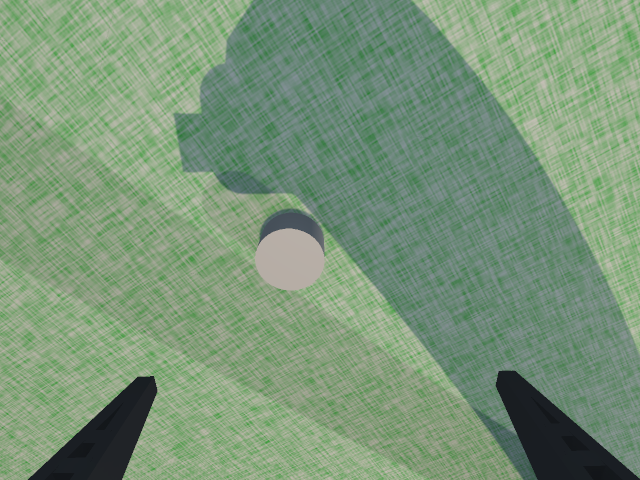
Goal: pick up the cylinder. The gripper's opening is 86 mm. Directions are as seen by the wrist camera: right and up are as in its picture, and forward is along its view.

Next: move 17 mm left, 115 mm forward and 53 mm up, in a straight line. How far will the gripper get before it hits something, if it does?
All the way

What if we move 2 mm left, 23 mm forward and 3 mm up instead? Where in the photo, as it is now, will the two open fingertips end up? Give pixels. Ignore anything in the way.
[181, 347] and [458, 342]

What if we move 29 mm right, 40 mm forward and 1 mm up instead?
[284, 339] and [530, 335]

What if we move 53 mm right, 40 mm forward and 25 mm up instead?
[352, 272] and [597, 268]

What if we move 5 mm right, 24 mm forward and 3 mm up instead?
[202, 345] and [479, 340]
